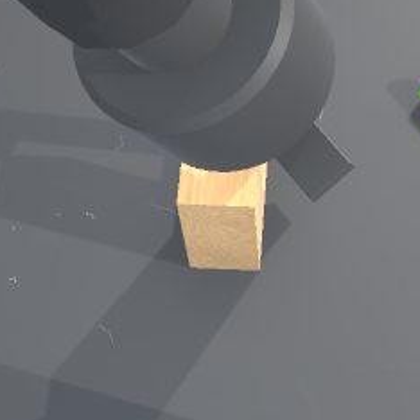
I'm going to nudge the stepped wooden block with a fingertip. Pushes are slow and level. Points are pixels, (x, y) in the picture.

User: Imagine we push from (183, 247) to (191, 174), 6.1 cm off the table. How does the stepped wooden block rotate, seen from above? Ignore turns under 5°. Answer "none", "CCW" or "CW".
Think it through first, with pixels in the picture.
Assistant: In the picture, it goes mostly up.
The center of mass is at (225, 196). Projected to the push's height, it's at (221, 164).
The push's line passes left of the center of mass.
Pushing up, left of the center of mass, turns it clockwise.
Answer: CW
